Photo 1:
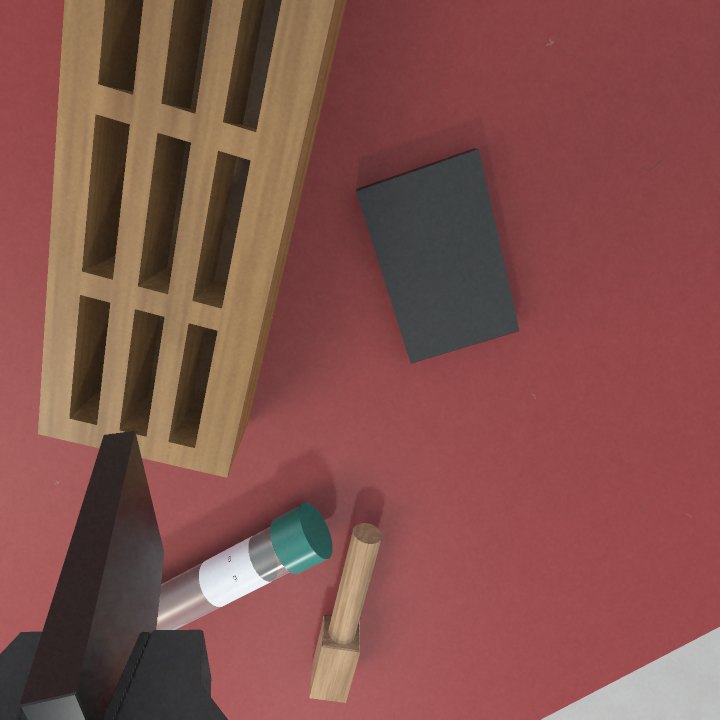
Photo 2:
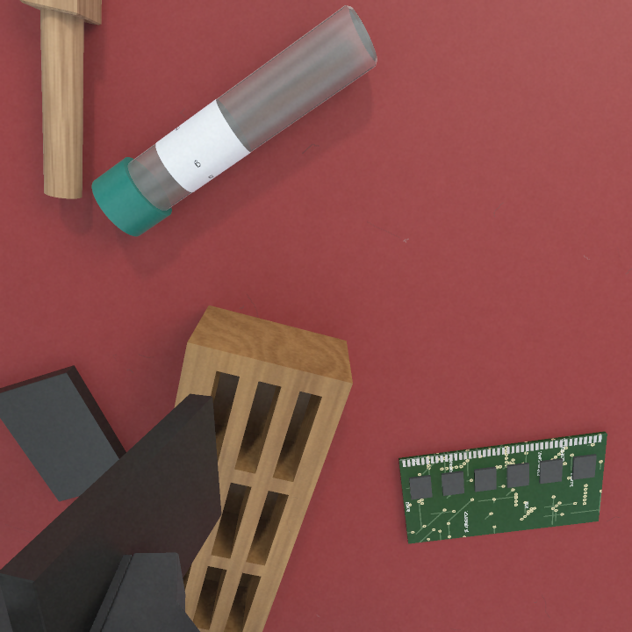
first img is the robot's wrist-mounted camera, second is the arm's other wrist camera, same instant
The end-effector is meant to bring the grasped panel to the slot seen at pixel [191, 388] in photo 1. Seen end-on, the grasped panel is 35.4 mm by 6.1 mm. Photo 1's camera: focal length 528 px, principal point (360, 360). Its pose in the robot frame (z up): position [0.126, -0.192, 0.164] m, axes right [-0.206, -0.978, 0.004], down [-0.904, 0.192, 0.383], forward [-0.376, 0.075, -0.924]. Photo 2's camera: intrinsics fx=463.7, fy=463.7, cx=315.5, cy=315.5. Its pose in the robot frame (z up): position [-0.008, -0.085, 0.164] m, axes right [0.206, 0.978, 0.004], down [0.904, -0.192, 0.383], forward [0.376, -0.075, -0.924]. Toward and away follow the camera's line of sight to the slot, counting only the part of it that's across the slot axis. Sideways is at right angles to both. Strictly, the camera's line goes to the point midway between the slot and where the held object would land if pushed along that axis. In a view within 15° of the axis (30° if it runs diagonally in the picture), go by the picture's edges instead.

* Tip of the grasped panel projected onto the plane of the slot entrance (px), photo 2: (227, 390)
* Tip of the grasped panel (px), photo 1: (136, 497)
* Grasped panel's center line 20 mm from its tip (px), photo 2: (165, 508)
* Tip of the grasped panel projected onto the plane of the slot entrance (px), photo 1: (180, 426)
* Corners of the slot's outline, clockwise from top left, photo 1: (188, 323), (217, 330), (195, 448), (168, 441)
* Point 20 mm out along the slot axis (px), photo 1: (167, 425)
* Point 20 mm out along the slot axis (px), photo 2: (203, 460)
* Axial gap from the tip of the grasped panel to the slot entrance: 32.1 mm
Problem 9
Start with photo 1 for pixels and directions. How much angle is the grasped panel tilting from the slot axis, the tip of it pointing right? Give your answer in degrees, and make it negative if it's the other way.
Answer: -14
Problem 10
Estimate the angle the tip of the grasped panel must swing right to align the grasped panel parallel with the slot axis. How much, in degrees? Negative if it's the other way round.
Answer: 14
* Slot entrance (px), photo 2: (216, 420)
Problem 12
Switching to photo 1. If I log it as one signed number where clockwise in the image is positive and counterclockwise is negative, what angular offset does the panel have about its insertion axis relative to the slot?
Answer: -17°
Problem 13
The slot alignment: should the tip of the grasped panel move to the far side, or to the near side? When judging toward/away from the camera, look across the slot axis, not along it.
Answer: Near side
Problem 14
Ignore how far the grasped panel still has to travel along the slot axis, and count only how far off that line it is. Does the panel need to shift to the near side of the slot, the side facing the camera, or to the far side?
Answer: near
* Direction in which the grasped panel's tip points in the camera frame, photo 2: [0.23, -0.29, 0.93]
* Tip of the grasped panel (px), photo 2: (206, 456)
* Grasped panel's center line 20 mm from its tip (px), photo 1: (123, 567)
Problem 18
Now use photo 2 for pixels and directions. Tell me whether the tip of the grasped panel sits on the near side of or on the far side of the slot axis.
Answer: Near side
